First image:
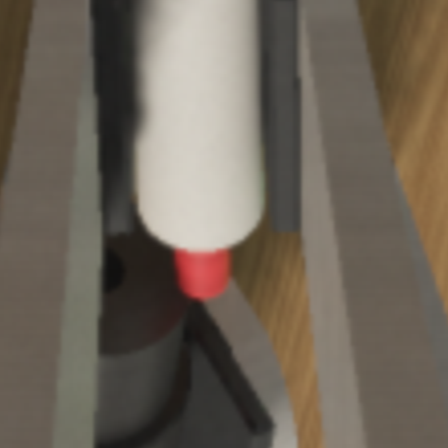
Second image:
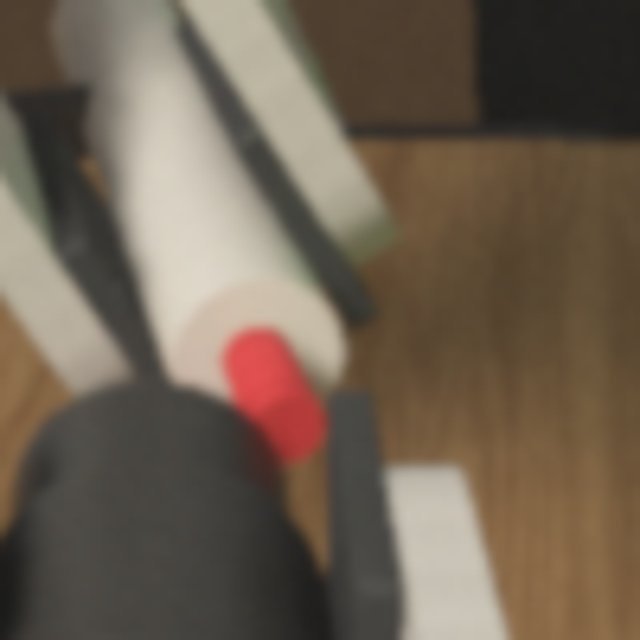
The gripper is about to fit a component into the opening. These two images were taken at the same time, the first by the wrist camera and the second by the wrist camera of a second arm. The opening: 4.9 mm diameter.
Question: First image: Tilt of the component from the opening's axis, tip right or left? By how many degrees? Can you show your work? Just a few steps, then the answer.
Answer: Tip at [203, 276]
20 mm back along its center line: [196, 78]
If it were straight, that would be at [240, 79]
The difference has a component of 43.6 px left
At about 12.37 px/mm, that's 43.6 / 12.37 = 3.5 mm
Its tail end leans asin(3.5 / 20) = 10° that way, so its tip points right
=> 10° right
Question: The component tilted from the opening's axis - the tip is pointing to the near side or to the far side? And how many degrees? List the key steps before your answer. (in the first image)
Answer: If it were straight, the component would be seen about 45° from end-on
It's seen about 43° from end-on
Its tail end leans 45 - 43 = 2° to the near side, so its tip points to the far side
=> 2° to the far side
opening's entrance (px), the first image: [97, 268]
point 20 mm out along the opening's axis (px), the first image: [130, 72]
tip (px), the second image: [287, 429]
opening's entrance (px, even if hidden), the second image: [150, 501]
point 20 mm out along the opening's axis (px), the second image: [147, 309]
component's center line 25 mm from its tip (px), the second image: [204, 237]
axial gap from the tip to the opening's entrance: 0.5 mm
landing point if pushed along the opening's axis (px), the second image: [288, 434]
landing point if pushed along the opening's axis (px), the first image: [202, 281]
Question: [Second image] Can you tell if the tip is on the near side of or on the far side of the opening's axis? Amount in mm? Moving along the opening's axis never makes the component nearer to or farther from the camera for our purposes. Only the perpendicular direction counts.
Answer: 3.9 mm to the near side
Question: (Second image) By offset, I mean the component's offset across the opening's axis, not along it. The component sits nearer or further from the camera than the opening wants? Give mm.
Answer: Nearer, 3.9 mm.
